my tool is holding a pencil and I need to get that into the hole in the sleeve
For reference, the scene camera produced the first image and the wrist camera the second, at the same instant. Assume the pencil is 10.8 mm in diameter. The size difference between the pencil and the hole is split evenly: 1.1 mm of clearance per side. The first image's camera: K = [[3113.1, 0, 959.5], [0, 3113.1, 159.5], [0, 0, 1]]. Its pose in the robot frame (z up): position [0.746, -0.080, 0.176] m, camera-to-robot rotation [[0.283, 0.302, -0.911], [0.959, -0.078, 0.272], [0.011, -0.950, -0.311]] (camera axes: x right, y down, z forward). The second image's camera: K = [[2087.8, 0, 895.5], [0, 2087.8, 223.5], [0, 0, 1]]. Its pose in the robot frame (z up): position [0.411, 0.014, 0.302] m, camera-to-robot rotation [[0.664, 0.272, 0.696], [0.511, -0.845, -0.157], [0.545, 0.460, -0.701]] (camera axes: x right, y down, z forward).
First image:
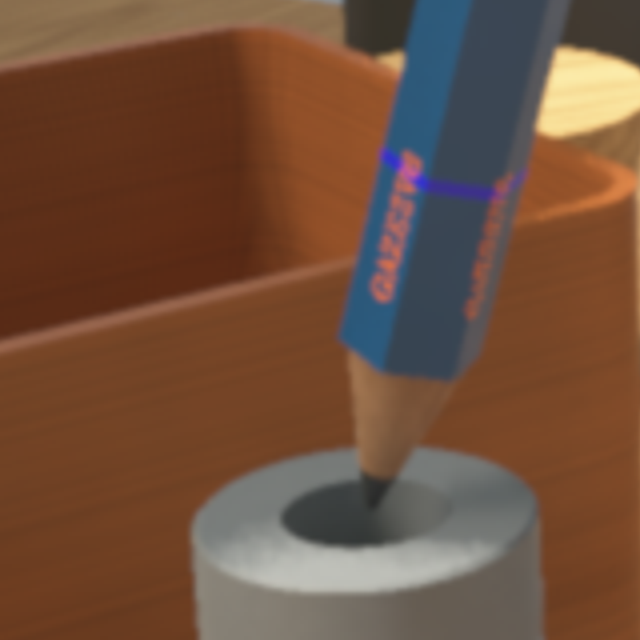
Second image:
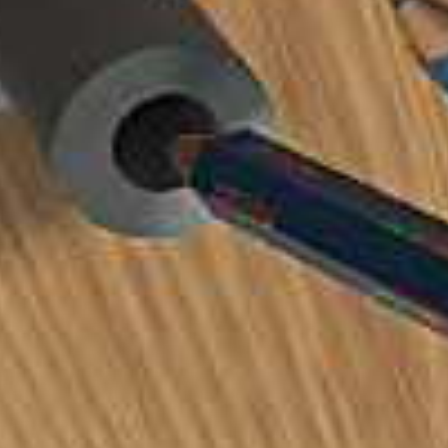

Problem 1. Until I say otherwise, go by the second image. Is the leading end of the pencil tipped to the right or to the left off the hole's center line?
Left

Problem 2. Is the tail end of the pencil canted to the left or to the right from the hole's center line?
Right

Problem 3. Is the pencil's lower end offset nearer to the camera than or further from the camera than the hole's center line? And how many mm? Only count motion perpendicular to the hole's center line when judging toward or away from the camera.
0.7 mm nearer

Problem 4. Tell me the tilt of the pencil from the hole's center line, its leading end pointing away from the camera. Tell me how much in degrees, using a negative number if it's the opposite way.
1
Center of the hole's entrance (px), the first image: [366, 512]
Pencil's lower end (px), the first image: [370, 505]
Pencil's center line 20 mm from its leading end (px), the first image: [426, 278]
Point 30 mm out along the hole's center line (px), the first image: [346, 140]
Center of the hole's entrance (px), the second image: [167, 143]
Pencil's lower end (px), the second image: [165, 140]
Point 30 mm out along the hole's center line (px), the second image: [249, 262]
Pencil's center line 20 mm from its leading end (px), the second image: [257, 185]
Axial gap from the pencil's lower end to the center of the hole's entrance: 0.3 mm
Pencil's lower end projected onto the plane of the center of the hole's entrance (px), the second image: [164, 139]
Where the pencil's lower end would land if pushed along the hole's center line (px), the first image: [371, 509]
